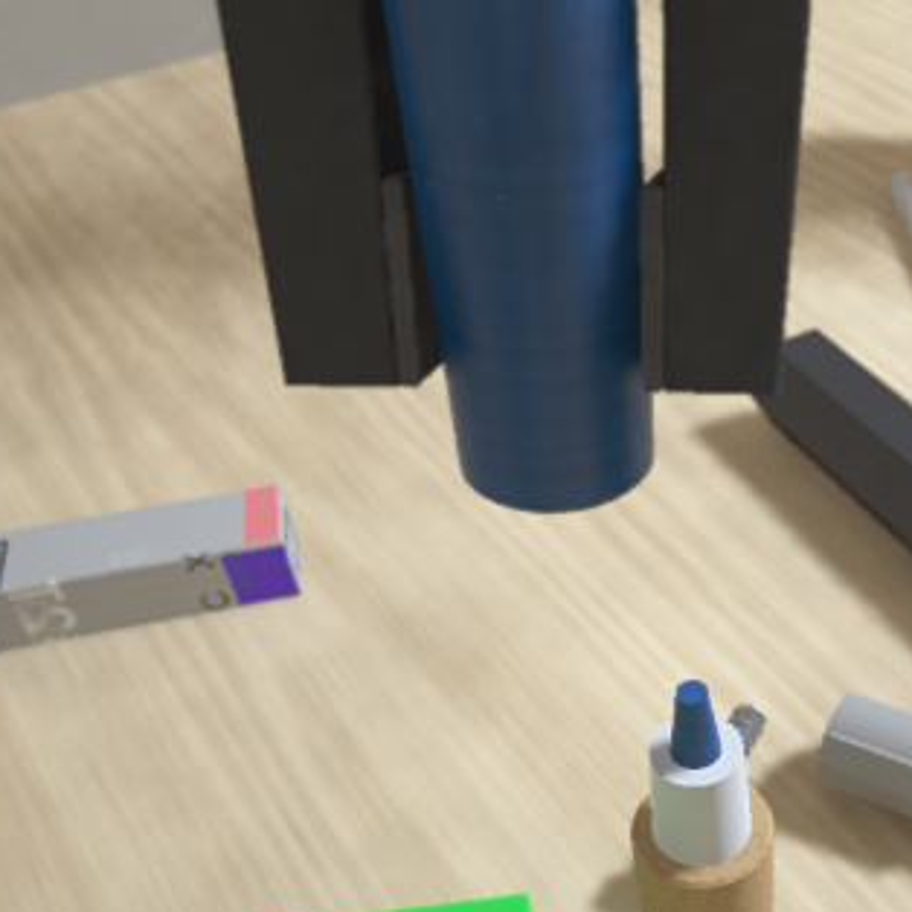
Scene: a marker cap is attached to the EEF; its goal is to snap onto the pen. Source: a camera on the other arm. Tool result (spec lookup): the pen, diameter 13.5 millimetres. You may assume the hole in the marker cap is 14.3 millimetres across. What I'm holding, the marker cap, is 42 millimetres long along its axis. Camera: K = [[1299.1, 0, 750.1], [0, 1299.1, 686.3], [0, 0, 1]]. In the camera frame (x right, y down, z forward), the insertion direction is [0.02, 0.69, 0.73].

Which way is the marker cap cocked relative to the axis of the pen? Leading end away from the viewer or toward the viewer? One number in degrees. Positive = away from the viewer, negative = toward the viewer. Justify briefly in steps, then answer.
If it were straight, the marker cap would be seen about 54° from end-on
It's seen about 56° from end-on
Its rear end leans 56 - 54 = 2° away from the viewer, so its leading end points toward the viewer
Answer: -2
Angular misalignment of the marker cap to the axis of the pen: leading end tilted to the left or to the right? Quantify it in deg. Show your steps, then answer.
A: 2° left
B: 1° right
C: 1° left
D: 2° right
Leading end at (557, 457)
30 mm back along its center line: (524, 121)
If it were straight, that would be at (506, 128)
The difference has a component of 17.9 px to the right
At about 13.54 px/mm, that's 17.9 / 13.54 = 1.3 mm
Its rear end leans asin(1.3 / 30) = 2° that way, so its leading end points to the left
Answer: A
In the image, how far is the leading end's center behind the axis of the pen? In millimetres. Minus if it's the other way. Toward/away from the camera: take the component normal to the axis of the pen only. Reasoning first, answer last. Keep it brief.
Leading end at (557, 457), pen at (691, 691)
Gap along the axis ≈ 44.3 mm
Pushed straight on, it lands at (606, 770)
Its miss has a component of 68.2 px toward the viewer
Scale that way ≈ 6.27 px/mm
Offset = 68.2 / 6.27 = 10.9 mm
Answer: -10.9
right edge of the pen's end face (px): (708, 689)
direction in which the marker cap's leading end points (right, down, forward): [-0.02, 0.72, 0.70]
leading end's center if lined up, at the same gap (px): (668, 379)
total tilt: 3°
